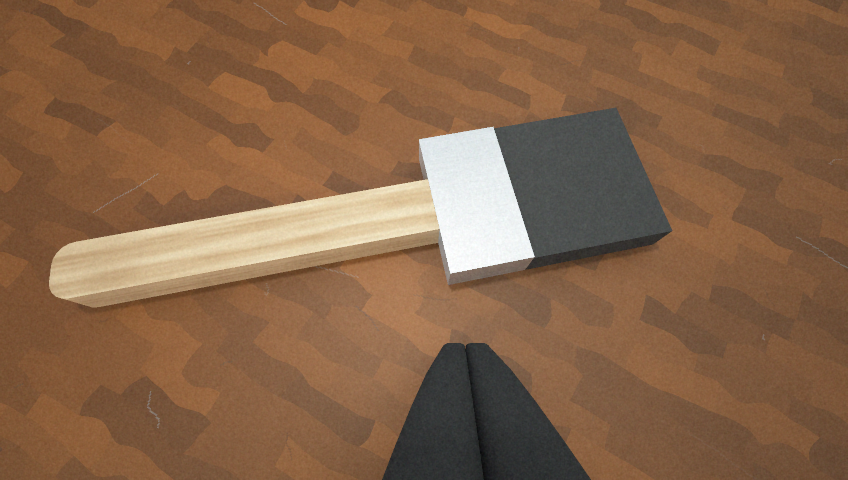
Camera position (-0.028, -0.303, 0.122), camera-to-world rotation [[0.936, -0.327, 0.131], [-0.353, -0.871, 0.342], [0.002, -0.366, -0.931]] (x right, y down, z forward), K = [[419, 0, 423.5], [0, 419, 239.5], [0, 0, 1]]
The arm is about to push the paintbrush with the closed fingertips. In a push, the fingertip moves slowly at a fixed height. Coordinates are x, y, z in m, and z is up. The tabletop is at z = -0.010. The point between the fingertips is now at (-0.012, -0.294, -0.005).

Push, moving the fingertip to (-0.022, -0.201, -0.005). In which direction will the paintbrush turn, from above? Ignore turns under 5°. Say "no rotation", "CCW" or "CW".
CW
